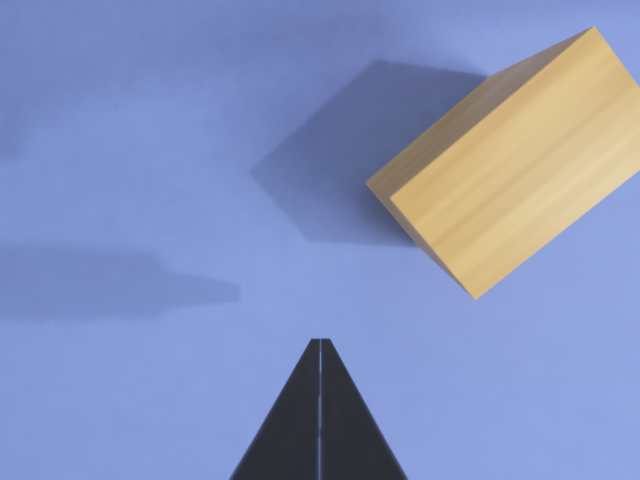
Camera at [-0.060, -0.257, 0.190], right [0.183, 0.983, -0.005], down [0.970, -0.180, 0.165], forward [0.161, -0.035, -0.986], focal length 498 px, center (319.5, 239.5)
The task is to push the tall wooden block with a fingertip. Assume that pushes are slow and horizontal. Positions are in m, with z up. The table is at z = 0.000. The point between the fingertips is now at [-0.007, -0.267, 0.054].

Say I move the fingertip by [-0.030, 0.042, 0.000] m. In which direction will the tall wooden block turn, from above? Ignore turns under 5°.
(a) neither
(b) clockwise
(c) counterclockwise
a

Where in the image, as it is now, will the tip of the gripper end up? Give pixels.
[452, 220]

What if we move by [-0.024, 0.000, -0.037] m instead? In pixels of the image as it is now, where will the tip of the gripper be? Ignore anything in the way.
[308, 244]

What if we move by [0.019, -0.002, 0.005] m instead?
[325, 416]

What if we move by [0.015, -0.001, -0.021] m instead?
[325, 367]

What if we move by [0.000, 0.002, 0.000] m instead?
[326, 347]
